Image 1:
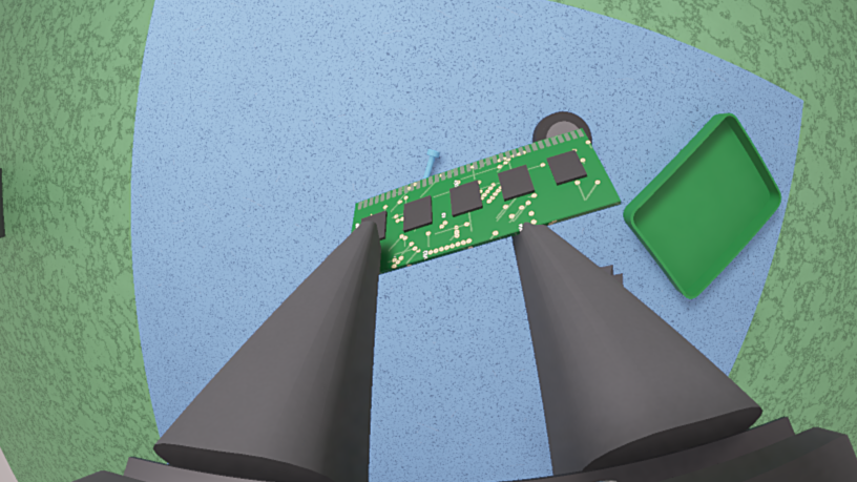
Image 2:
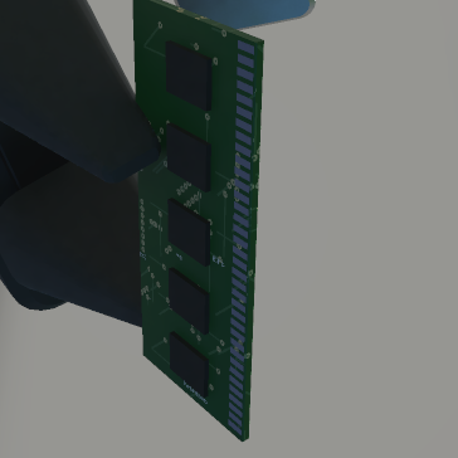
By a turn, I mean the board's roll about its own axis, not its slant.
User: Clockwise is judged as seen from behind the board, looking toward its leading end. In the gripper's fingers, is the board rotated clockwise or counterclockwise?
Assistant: Counterclockwise
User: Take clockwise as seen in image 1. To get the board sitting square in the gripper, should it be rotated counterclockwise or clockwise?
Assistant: Clockwise
